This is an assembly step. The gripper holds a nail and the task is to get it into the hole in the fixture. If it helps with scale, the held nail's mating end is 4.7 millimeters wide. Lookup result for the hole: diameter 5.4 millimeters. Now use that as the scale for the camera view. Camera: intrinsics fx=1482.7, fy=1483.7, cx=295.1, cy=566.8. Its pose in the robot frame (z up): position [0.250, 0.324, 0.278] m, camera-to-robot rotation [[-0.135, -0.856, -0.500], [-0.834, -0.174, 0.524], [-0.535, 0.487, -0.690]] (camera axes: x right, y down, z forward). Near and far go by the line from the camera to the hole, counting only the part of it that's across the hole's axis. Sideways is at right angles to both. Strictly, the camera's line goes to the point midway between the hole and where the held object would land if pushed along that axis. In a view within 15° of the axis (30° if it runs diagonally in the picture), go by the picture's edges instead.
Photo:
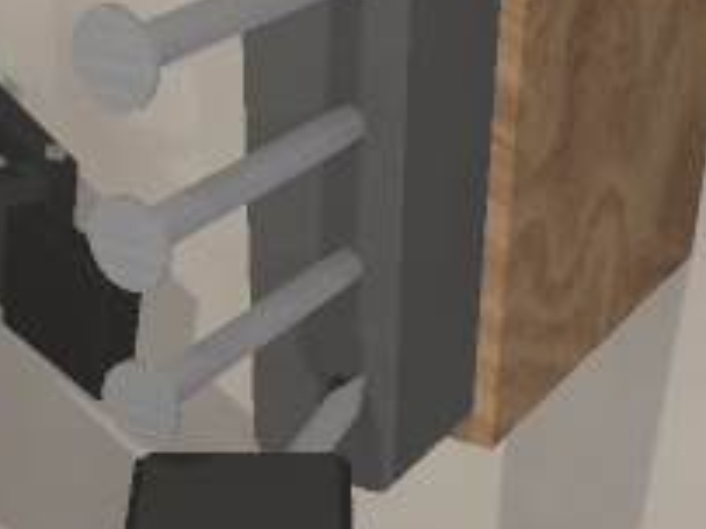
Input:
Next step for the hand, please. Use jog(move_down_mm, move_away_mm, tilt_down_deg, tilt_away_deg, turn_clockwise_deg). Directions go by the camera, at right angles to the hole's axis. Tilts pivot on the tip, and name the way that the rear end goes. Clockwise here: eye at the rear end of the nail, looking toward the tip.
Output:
jog(0.1, 4.8, -10, 0, 0)
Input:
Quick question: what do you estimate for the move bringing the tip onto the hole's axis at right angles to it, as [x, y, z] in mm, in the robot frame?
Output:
[-3.0, 3.7, 0.0]
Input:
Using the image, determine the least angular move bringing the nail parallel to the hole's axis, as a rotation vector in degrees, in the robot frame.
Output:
[-7, 8, 0]
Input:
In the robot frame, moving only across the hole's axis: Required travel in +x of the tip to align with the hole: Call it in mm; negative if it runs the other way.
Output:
-3.0
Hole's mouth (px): (343,393)
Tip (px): (362,377)
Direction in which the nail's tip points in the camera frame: [0.41, -0.62, 0.67]
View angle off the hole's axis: 41 degrees
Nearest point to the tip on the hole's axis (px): (342,394)
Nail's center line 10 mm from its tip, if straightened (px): (325,406)
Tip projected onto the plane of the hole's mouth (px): (363,376)
